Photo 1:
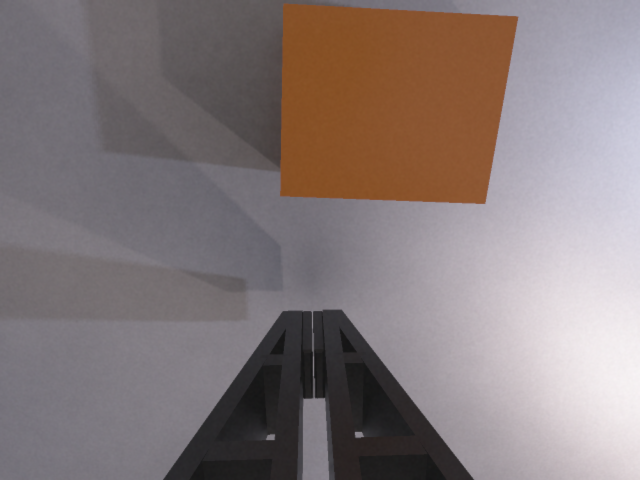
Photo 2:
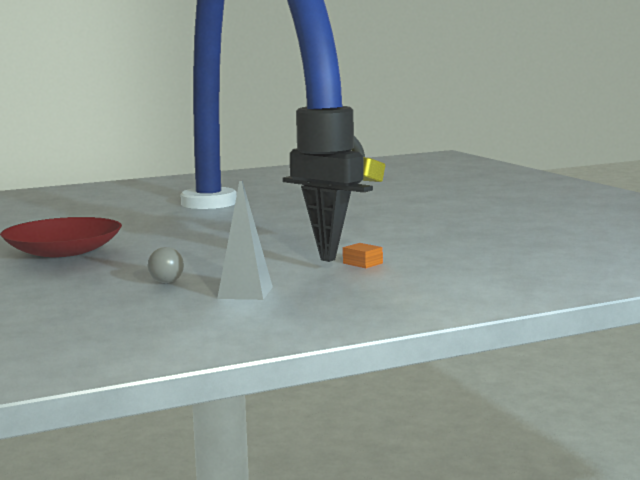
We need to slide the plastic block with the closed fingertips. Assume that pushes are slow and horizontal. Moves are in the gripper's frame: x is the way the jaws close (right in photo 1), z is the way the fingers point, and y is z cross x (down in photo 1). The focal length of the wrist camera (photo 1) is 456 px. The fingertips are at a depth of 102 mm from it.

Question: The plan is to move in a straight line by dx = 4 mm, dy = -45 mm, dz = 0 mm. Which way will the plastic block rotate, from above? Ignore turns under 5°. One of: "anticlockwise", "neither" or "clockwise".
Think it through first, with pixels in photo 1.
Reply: The push goes from (312, 332) to (331, 125).
In photo 1, it goes mostly up.
The center of mass is at (382, 107).
The push's line passes left of the center of mass.
Pushing up, left of the center of mass, turns it clockwise.
Answer: clockwise
